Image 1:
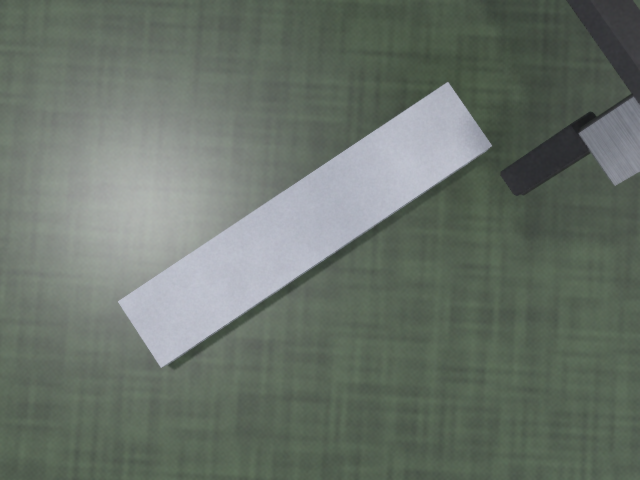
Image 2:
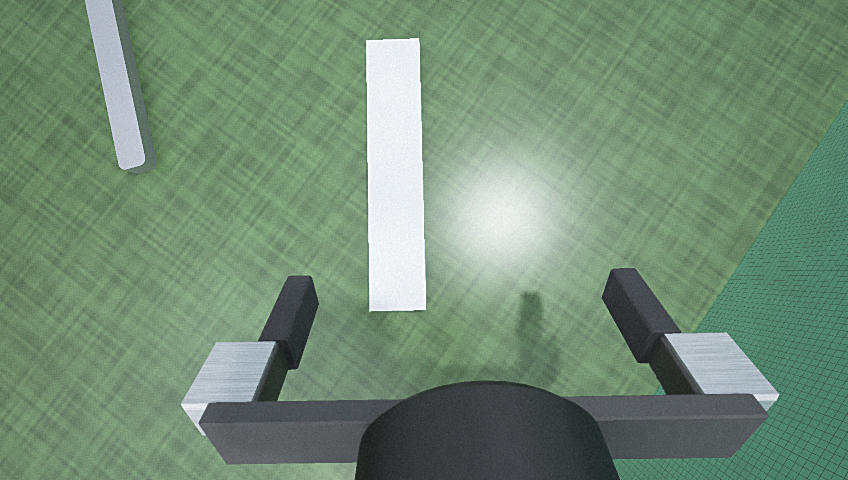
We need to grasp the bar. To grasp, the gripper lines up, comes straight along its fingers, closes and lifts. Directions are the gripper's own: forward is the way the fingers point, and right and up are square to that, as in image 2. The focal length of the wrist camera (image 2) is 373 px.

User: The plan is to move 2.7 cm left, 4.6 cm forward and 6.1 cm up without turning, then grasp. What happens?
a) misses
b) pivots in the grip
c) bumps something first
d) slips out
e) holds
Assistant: a

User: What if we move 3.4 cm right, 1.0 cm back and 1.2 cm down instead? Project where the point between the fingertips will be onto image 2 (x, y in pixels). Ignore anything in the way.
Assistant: (557, 329)

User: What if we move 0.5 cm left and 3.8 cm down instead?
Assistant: (445, 353)

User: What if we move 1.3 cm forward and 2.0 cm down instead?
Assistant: (456, 302)
